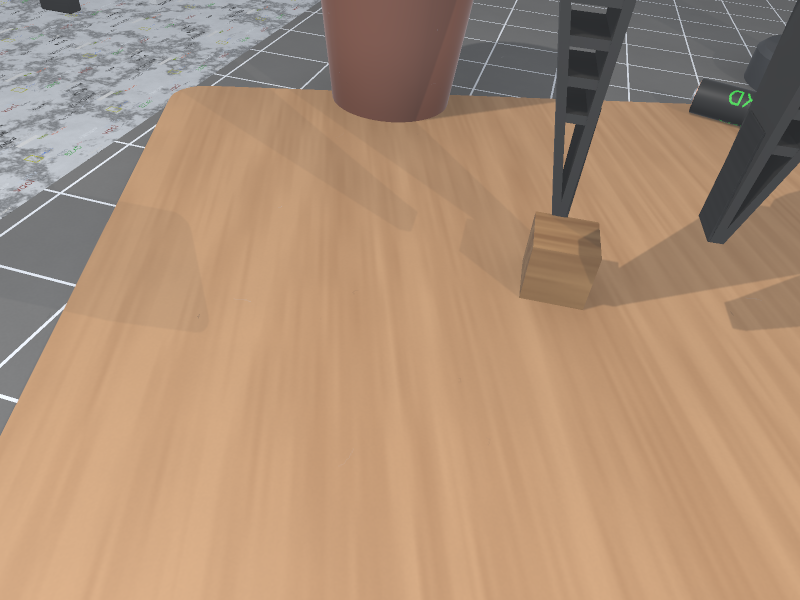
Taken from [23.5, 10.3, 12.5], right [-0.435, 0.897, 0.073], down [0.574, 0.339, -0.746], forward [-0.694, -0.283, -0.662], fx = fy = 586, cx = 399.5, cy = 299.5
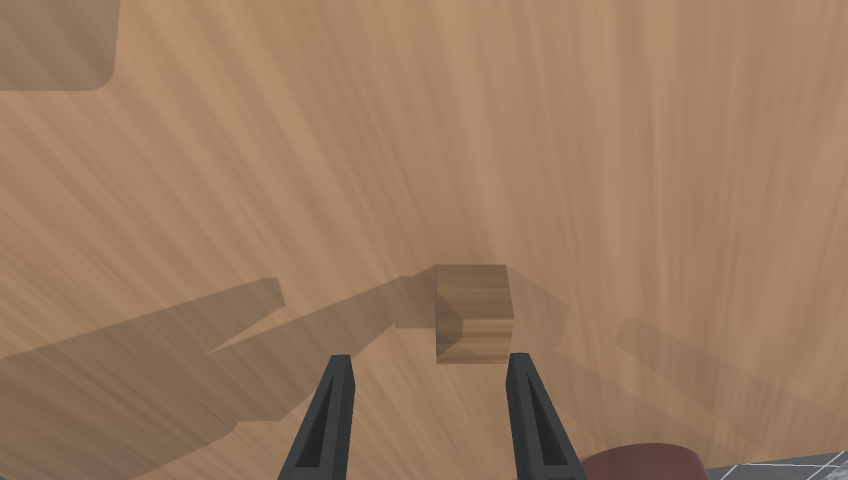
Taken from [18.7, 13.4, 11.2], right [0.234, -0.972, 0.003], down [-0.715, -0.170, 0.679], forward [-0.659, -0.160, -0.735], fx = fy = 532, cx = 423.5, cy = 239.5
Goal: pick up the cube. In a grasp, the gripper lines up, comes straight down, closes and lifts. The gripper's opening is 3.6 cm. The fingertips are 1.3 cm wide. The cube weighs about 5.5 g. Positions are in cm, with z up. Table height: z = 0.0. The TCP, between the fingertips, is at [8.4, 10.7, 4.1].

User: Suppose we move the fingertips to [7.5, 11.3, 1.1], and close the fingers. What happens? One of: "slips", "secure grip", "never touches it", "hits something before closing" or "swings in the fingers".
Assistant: hits something before closing
